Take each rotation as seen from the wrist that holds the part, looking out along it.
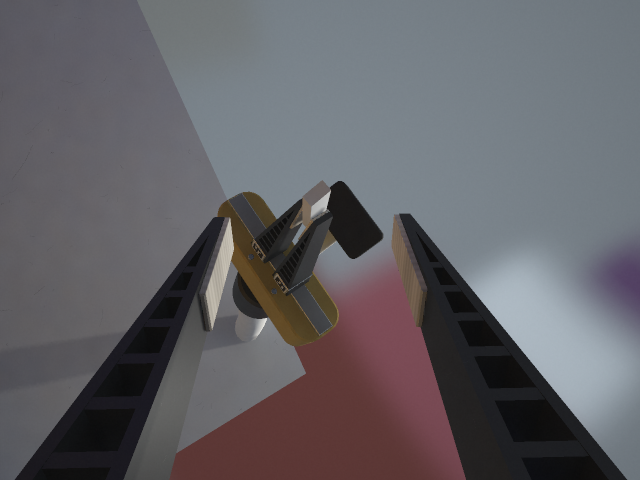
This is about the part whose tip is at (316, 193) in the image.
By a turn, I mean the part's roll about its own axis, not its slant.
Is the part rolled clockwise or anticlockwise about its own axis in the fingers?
clockwise
